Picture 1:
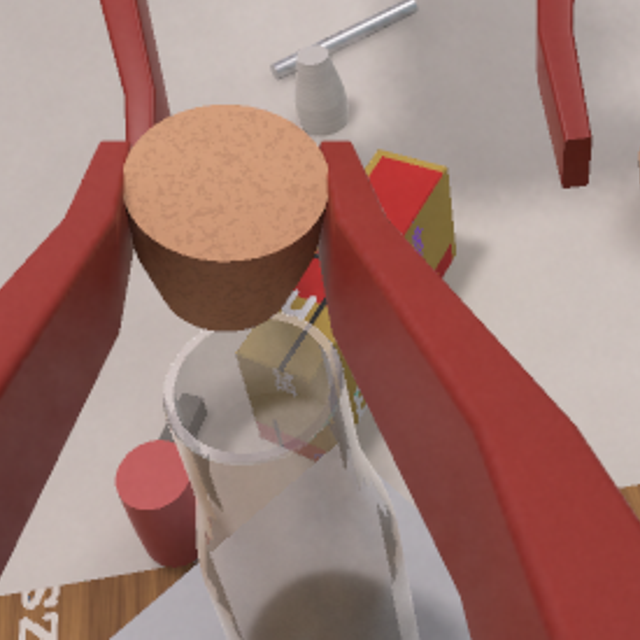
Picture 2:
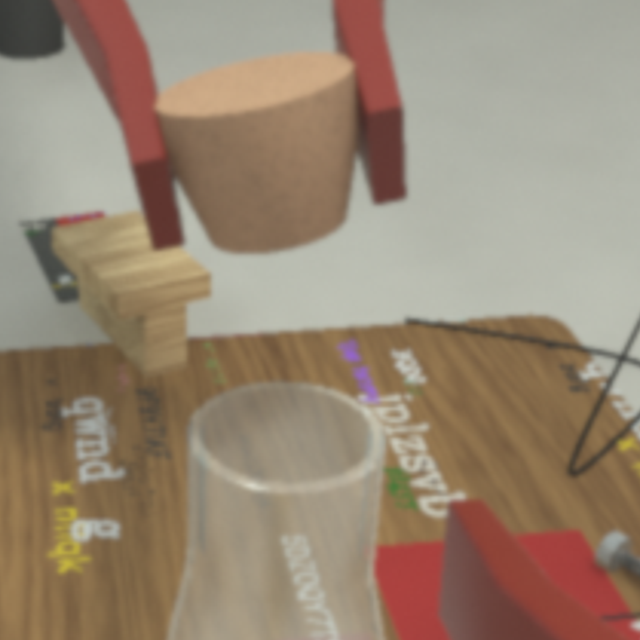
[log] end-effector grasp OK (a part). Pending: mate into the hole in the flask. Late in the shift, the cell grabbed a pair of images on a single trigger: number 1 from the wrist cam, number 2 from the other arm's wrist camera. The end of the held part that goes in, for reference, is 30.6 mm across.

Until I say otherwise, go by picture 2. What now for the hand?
Swing the part's rear end 12° right and 4° to the near side, pivoting on its lower end. Shift the part 3.1 mm right and 5.6 mm to the near side. Then push it straight in.
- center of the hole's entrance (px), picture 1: (251, 382)
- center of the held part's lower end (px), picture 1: (225, 273)
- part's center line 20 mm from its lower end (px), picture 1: (225, 197)
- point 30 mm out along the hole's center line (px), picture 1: (221, 280)
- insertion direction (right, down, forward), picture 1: [0.19, 0.77, 0.60]
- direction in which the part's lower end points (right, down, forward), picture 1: [0.00, 0.72, 0.69]
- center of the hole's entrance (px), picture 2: (286, 432)
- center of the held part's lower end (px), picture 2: (278, 226)
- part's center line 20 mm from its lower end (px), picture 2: (257, 111)
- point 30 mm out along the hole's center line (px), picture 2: (293, 285)
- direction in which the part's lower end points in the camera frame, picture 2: [0.21, 0.86, 0.47]
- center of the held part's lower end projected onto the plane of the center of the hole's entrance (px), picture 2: (270, 414)
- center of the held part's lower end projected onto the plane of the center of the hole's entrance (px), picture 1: (264, 407)
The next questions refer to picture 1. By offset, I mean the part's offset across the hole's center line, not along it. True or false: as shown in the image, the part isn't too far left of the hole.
True
